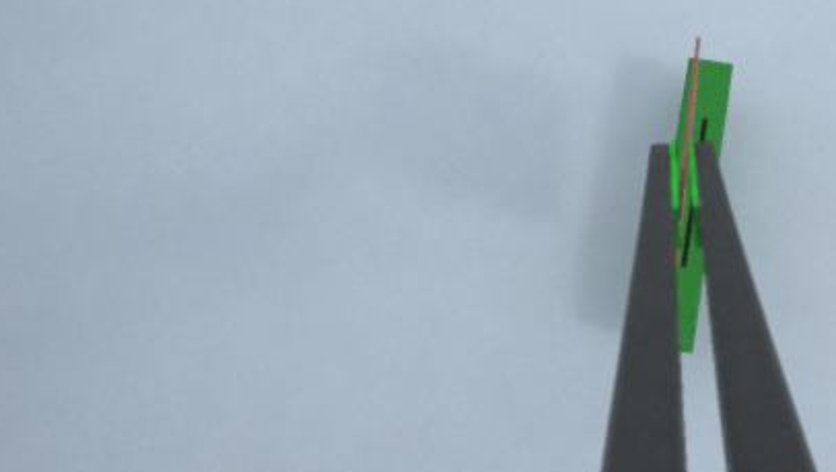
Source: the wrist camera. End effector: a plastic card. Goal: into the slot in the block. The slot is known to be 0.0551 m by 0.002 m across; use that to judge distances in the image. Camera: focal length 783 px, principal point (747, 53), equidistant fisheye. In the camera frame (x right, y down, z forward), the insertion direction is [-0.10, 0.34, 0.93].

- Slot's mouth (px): (694, 191)
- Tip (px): (685, 177)
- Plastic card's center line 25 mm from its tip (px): (685, 172)
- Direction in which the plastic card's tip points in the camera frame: [-0.08, 0.22, 0.97]
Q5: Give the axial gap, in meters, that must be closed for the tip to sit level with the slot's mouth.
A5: Can't tell exactly from nearly end-on: roughly 0.014 to 0.043 m. A look from the side would help.
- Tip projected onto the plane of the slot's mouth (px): (684, 189)
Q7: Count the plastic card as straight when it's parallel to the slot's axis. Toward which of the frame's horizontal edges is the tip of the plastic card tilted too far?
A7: Toward the top edge
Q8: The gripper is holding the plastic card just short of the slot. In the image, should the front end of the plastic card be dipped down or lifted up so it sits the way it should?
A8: down
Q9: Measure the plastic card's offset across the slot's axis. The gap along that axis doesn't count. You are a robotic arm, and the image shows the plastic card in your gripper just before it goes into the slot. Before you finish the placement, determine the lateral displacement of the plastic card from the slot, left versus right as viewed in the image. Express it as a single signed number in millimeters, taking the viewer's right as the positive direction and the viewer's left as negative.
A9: -4 mm
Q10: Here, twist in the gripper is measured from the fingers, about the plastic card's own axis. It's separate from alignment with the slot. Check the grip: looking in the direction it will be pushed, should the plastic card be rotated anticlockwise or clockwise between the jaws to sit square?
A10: It should be rotated anticlockwise between the jaws.
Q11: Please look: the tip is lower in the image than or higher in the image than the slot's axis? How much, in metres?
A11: 0.001 m higher
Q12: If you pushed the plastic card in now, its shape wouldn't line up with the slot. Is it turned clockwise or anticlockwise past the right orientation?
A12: It's turned anticlockwise past it.
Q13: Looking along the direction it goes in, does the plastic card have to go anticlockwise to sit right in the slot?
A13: No
